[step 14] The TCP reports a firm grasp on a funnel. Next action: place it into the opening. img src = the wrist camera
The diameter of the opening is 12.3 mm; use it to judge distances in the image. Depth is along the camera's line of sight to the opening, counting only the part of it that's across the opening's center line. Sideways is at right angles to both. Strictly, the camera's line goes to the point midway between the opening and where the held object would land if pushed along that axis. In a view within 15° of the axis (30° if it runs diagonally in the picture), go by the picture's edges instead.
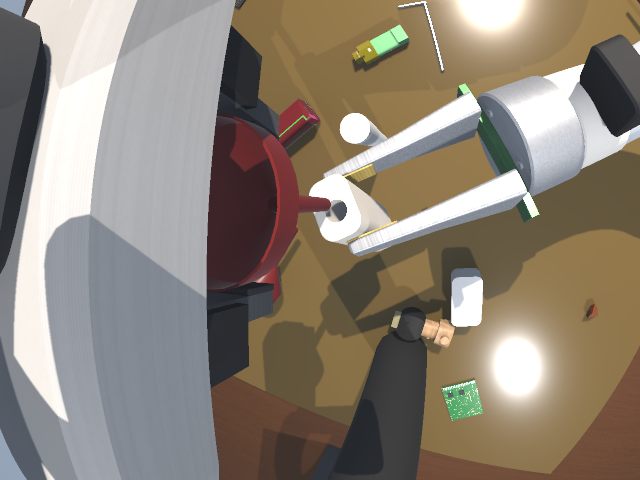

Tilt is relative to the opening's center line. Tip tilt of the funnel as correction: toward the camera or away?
As correction, the tip should be tilted 7° toward the camera.

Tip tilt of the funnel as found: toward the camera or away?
As found, the tip is tilted 7° away from the camera.

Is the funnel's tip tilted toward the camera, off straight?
No.

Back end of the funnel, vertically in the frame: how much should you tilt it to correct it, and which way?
8°, up

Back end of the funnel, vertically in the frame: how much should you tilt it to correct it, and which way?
8°, up

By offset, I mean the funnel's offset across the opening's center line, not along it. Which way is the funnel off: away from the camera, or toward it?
away

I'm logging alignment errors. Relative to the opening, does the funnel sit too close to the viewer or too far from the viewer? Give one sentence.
It sits too far from the viewer.
